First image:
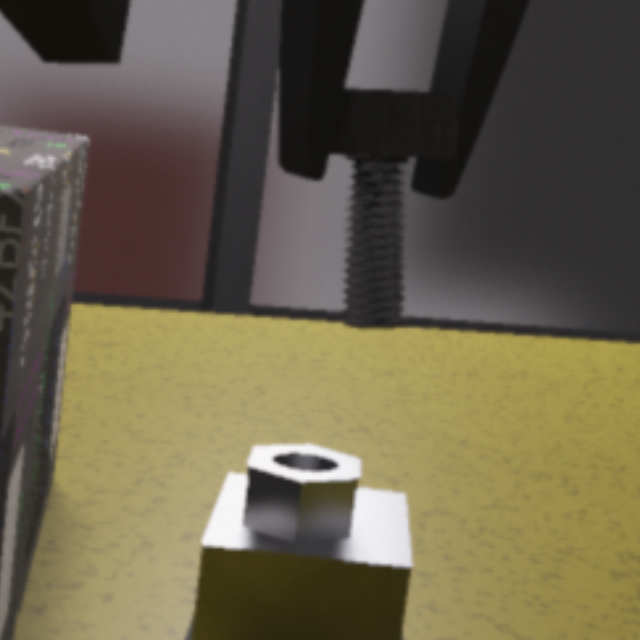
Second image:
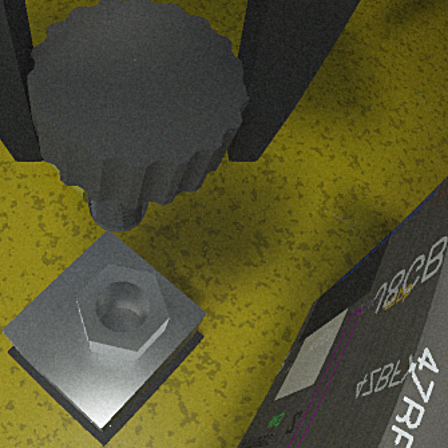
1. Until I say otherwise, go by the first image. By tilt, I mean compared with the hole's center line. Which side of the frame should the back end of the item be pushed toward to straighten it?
Right
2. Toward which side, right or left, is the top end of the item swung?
left
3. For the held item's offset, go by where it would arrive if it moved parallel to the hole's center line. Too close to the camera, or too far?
Too close.
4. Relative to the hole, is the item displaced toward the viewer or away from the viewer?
Toward the viewer
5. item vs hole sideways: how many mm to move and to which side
9.3 mm, left
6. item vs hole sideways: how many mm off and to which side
9.3 mm, right
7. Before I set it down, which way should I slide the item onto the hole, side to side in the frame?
Left
